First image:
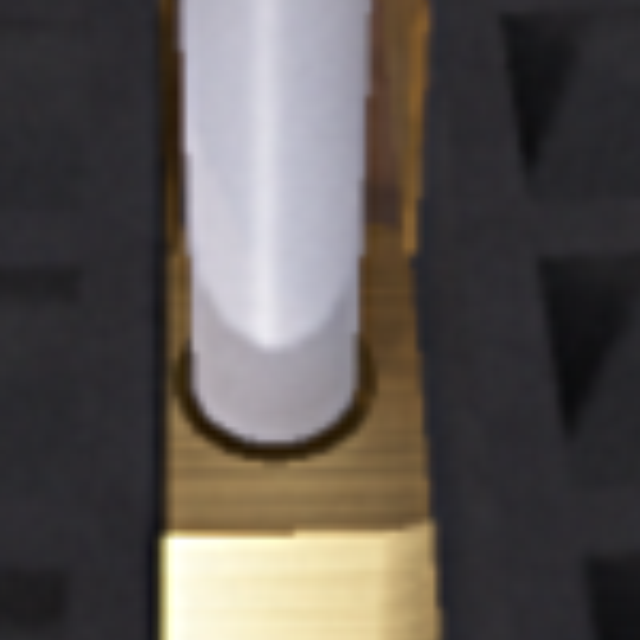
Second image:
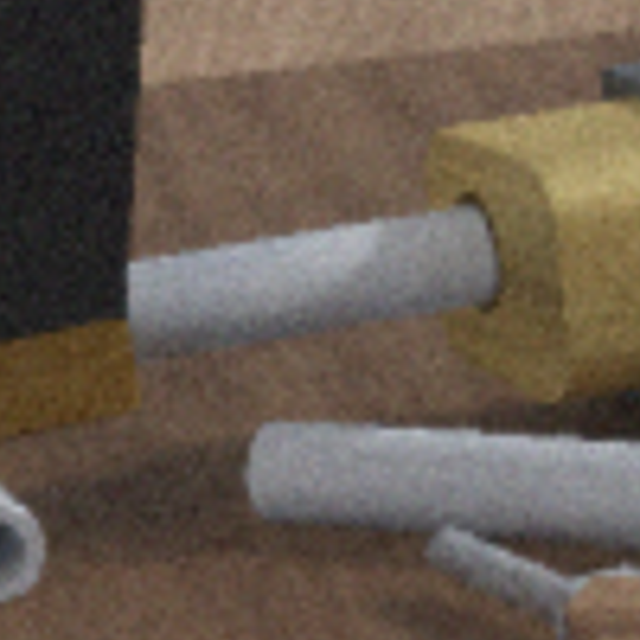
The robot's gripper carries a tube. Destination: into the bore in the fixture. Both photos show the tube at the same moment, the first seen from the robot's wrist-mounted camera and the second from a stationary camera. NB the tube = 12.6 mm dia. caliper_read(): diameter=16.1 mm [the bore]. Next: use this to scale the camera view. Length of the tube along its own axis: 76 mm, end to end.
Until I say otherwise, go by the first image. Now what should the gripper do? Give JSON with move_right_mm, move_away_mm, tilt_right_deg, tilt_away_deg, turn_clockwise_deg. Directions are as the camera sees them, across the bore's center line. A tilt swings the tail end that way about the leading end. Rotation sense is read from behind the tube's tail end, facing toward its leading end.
{"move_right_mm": 0.0, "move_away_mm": -0.2, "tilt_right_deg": 0, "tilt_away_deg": 0, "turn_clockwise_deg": 0}
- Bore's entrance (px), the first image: (275, 380)
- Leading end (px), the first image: (274, 377)
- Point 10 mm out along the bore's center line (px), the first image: (275, 304)
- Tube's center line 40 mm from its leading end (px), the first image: (276, 35)
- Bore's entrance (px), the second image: (477, 253)
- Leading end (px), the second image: (476, 254)
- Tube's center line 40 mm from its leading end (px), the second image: (181, 305)
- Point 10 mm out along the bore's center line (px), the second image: (404, 265)
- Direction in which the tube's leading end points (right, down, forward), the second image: [0.90, -0.20, 0.39]
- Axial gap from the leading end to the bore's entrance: 0 mm
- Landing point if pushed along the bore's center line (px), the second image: (477, 254)
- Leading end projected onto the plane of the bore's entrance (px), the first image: (274, 378)
